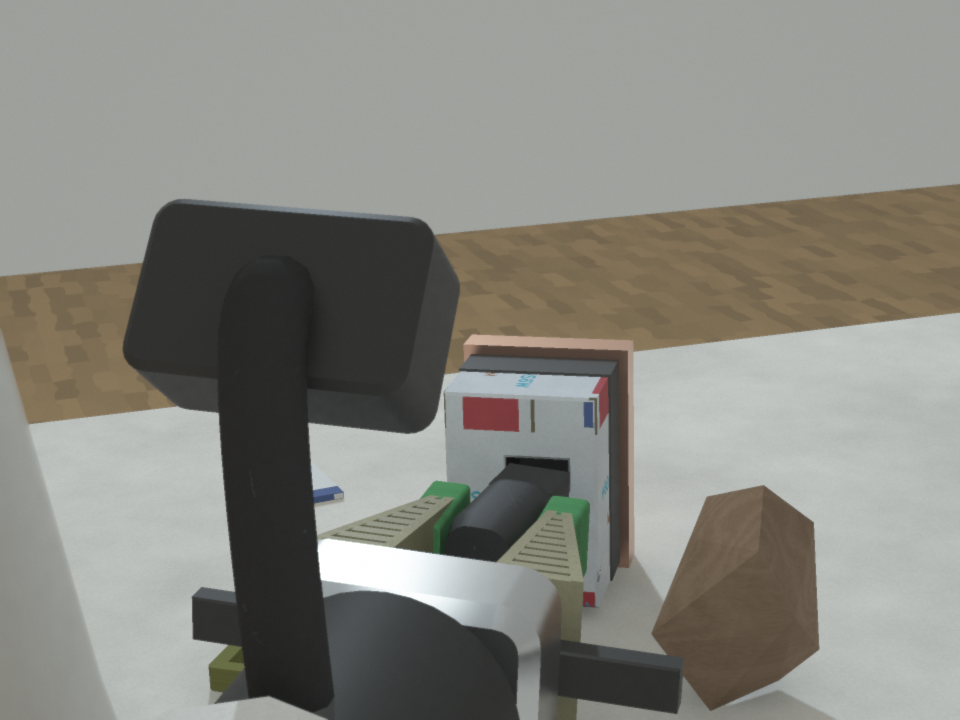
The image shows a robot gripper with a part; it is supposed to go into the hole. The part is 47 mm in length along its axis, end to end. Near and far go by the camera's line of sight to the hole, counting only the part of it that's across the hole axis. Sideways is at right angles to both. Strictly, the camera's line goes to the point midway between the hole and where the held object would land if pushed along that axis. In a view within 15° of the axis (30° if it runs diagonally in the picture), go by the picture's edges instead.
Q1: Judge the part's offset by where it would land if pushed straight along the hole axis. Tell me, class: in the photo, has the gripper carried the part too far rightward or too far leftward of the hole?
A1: It has carried it too far rightward.
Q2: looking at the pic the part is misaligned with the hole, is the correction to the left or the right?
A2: to the left
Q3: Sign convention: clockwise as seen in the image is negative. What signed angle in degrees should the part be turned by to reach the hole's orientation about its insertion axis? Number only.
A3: 3.6
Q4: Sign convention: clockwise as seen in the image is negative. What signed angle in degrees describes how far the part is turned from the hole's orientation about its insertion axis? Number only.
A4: -3.6
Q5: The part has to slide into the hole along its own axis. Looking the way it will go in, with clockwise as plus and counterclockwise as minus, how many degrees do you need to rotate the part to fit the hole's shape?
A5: -3.6°
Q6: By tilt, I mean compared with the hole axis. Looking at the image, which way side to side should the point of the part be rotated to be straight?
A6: Left
